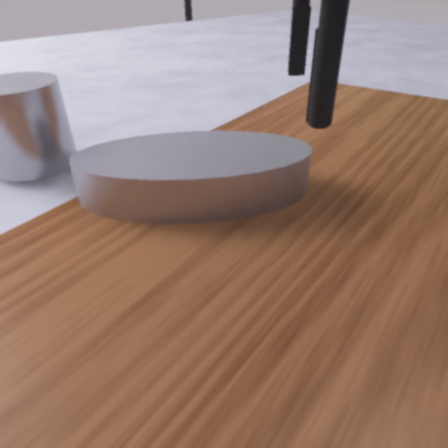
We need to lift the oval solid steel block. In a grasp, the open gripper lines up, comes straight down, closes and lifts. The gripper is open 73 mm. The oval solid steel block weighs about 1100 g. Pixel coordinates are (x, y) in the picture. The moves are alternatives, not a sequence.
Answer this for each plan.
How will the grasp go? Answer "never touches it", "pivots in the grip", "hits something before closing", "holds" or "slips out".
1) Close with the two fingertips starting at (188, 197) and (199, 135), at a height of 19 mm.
holds
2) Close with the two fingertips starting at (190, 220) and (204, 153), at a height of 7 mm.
holds
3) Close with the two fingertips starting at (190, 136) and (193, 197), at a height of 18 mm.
holds
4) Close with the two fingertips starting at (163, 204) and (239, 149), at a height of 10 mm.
hits something before closing
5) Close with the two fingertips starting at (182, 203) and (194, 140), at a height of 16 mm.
holds
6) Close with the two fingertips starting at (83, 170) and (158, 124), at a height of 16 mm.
hits something before closing
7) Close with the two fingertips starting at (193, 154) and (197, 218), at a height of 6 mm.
holds
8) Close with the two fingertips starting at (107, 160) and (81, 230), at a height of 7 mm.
slips out
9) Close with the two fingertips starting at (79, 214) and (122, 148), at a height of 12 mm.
slips out
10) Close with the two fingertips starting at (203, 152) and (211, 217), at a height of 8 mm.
holds
